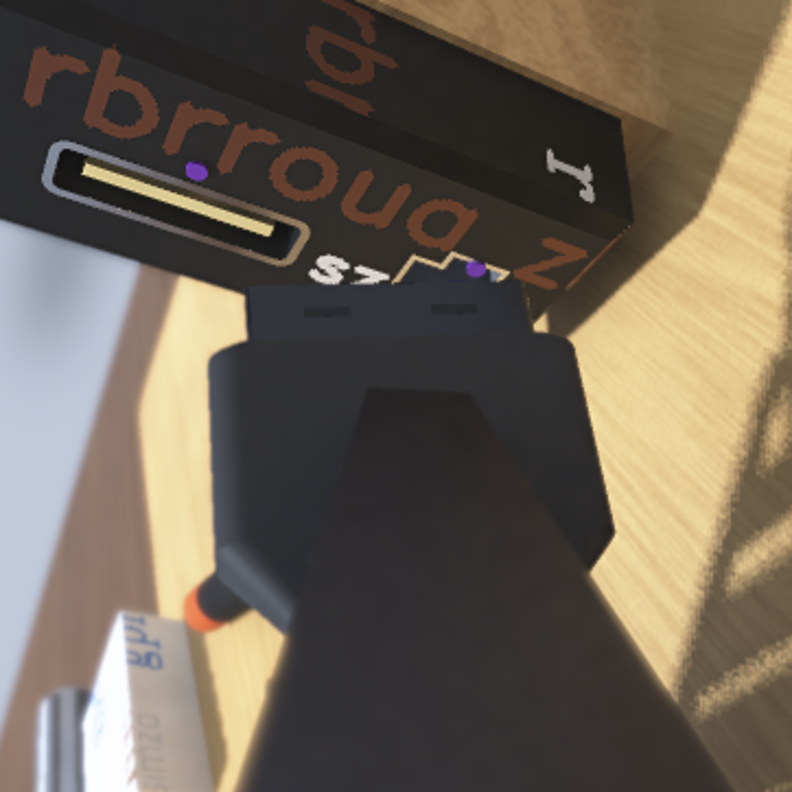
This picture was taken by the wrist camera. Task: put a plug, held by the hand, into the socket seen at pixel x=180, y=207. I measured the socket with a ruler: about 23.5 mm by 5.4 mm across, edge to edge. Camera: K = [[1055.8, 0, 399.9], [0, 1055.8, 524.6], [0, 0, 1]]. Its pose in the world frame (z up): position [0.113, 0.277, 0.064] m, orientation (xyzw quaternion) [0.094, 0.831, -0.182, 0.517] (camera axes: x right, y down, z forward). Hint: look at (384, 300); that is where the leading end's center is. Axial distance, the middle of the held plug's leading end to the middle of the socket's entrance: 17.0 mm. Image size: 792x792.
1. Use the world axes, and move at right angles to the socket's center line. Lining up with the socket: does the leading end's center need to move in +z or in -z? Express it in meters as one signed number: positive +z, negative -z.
0.0147

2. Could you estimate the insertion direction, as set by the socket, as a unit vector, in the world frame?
[0.07, -1.00, 0.00]

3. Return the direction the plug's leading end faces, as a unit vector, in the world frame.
[0.11, -0.99, 0.11]

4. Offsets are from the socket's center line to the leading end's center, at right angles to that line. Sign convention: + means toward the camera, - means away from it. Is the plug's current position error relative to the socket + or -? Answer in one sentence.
The error is +.

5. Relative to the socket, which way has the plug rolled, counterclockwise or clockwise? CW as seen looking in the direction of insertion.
counterclockwise

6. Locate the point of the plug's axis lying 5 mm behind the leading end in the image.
(391, 350)

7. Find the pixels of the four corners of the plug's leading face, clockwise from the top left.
(243, 283), (526, 278), (514, 316), (245, 323)

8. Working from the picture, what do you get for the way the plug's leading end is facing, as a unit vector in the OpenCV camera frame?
[-0.11, -0.89, 0.44]

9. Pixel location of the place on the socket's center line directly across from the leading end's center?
(161, 351)

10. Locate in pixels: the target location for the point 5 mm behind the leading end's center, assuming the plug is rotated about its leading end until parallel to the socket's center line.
(384, 349)
